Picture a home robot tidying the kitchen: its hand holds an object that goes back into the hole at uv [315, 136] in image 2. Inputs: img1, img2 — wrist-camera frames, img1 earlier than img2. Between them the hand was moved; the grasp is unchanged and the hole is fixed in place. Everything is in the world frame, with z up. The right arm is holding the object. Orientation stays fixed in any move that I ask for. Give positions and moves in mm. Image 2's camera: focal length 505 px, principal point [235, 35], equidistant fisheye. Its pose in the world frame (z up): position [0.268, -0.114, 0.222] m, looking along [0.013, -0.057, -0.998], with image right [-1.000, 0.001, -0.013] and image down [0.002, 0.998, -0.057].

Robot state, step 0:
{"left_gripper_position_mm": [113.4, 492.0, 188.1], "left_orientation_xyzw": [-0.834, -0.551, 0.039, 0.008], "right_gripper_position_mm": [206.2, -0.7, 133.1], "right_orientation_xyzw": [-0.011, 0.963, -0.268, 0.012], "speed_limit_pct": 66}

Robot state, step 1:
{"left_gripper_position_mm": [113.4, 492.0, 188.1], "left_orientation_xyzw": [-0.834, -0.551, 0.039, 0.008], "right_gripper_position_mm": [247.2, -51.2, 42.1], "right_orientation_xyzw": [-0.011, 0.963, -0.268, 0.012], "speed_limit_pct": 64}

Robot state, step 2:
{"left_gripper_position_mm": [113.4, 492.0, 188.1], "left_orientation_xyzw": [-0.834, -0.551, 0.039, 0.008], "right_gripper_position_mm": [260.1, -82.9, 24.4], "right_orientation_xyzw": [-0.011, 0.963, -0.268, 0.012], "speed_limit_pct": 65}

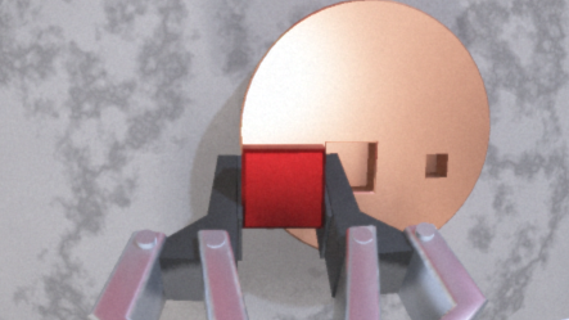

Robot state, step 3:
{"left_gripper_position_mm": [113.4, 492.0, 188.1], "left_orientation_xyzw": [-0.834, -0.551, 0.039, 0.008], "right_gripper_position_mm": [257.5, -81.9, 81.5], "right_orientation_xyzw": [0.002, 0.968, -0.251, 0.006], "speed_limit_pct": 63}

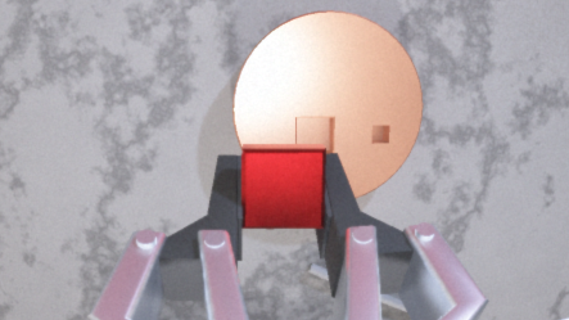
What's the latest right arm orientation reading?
[0.002, 0.968, -0.251, 0.006]

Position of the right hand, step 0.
[206.2, -0.7, 133.1]
